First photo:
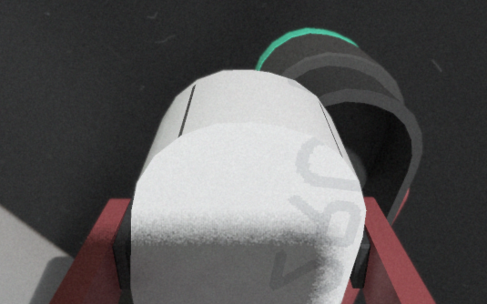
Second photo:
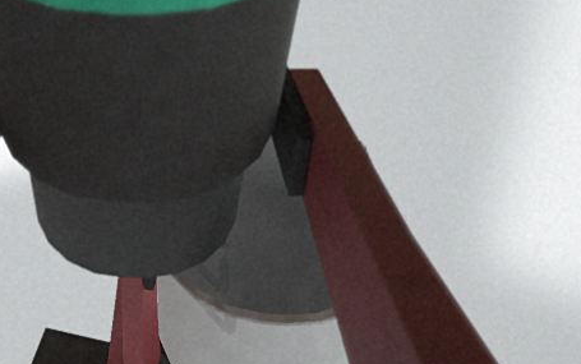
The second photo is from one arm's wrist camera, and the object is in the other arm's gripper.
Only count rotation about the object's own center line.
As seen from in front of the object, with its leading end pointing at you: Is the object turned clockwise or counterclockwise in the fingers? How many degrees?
8° counterclockwise
